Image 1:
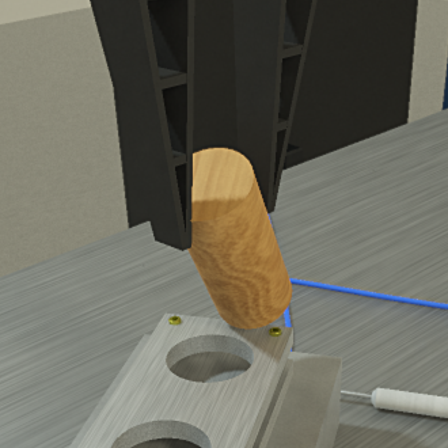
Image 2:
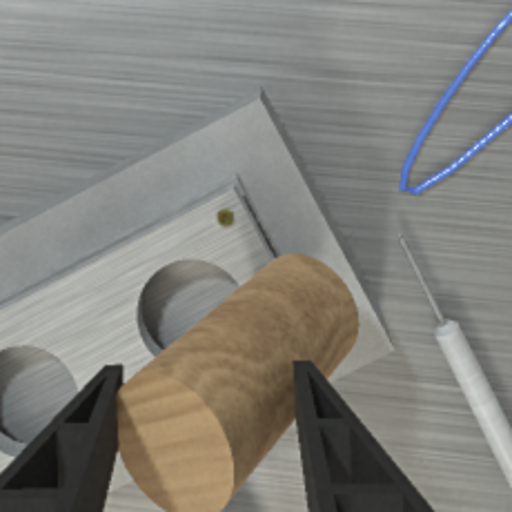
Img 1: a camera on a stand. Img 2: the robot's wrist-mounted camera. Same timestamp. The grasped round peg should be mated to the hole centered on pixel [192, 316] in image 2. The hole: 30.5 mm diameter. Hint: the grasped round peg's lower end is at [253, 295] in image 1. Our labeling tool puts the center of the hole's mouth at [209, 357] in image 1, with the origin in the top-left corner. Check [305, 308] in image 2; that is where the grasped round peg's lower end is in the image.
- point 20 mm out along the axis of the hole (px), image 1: [207, 307]
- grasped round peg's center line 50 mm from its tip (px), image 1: [217, 206]
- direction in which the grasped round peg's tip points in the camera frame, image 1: [0.23, 0.47, 0.86]
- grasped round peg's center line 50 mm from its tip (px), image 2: [199, 416]
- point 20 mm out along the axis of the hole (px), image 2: [184, 347]
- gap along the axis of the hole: 9.5 mm
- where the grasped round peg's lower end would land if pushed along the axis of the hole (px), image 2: [304, 295]
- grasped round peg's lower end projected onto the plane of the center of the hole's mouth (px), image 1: [254, 318]

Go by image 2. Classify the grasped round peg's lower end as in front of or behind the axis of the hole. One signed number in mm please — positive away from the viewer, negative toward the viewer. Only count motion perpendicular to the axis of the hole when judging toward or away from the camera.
-9.3

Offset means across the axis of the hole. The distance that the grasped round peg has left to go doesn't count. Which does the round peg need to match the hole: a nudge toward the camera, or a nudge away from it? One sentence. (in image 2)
It needs a nudge away from the camera.

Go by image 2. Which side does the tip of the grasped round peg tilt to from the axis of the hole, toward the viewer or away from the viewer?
toward

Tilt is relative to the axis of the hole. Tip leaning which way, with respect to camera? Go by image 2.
Toward the camera.

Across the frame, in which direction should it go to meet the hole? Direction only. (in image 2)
left

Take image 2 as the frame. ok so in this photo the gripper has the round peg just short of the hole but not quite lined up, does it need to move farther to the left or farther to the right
farther to the left

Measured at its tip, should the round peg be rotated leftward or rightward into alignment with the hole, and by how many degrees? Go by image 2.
Leftward, 27°

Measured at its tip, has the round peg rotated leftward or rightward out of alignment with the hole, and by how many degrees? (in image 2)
Rightward, 27°
